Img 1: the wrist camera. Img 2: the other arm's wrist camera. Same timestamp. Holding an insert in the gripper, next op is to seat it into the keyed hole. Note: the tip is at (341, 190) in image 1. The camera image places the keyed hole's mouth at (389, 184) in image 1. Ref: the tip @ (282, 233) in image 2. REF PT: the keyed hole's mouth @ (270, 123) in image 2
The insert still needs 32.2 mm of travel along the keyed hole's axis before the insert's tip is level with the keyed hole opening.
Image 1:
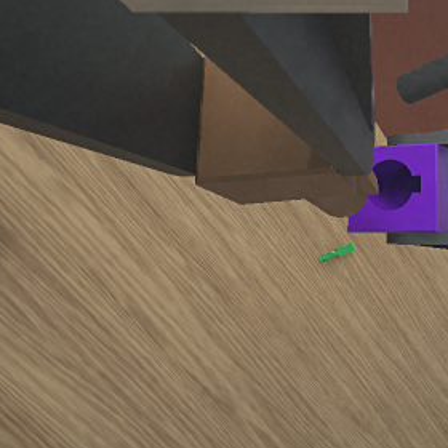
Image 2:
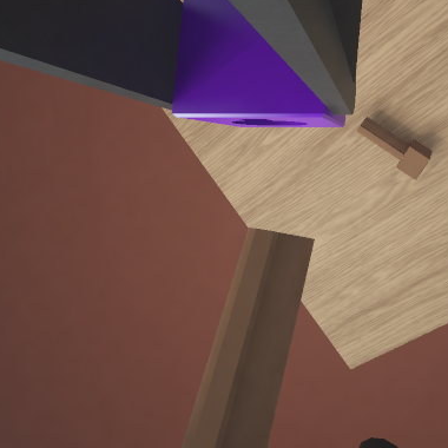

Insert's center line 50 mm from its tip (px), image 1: (305, 151)
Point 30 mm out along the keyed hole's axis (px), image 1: (358, 180)
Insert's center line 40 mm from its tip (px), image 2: (236, 404)
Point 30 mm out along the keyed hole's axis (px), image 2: (264, 229)
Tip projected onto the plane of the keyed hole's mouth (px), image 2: (287, 124)
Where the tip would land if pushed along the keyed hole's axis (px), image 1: (377, 193)
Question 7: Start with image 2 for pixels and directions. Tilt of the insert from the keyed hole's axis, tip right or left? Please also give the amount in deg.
Right, 13 deg
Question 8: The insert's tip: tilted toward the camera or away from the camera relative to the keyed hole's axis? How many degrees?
Away, 13 deg
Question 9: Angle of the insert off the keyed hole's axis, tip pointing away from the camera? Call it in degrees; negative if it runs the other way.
13
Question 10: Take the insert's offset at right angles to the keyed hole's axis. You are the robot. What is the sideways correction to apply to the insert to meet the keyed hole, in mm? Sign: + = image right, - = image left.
-4.8 mm
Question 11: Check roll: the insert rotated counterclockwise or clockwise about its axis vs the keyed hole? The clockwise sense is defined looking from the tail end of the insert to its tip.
Counterclockwise
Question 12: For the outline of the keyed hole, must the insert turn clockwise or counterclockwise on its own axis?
Clockwise
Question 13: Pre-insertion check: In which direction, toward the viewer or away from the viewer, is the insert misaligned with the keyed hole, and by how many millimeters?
Away from the viewer, 4.1 mm
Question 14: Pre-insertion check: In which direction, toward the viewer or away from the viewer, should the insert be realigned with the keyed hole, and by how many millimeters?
Toward the viewer, 4.1 mm
